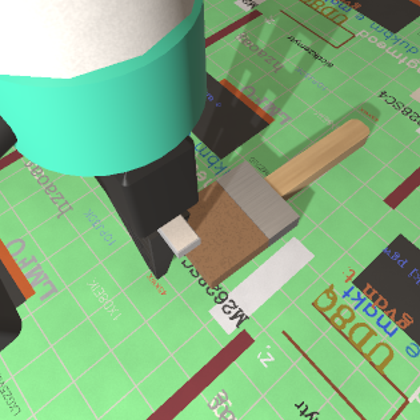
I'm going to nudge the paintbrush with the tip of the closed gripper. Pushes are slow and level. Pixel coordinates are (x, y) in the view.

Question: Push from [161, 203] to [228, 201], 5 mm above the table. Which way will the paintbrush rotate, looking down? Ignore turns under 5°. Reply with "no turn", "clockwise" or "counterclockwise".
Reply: counterclockwise
